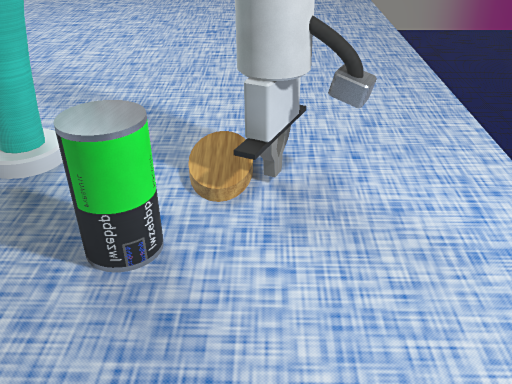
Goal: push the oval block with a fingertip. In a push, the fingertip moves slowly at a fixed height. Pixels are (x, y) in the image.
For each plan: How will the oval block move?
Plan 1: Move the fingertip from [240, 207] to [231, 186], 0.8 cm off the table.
It slides along with almost no turn.
